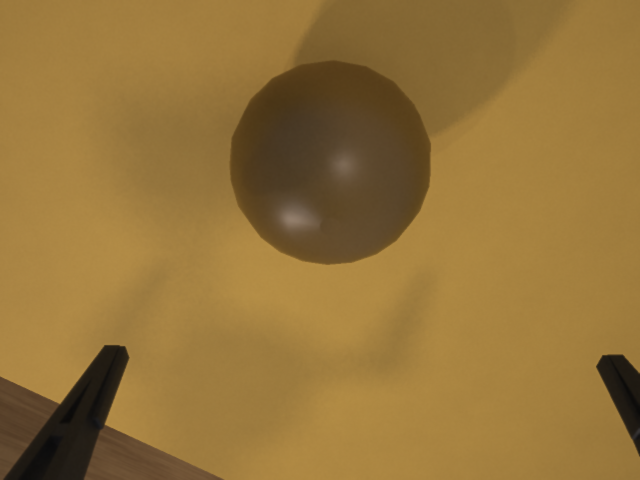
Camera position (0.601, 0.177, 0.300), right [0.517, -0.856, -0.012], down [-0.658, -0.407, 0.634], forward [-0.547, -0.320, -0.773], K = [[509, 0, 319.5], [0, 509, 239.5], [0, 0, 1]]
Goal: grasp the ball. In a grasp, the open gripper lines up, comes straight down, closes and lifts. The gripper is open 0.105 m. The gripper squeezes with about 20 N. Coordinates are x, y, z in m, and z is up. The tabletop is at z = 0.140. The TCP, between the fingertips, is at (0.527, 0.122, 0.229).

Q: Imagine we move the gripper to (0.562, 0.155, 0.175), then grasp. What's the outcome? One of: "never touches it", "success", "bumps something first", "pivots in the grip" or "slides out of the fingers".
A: never touches it

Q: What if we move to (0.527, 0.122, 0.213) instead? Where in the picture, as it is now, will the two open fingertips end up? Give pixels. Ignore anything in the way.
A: (147, 299) and (571, 307)

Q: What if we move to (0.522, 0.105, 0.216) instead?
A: (201, 346) and (607, 354)
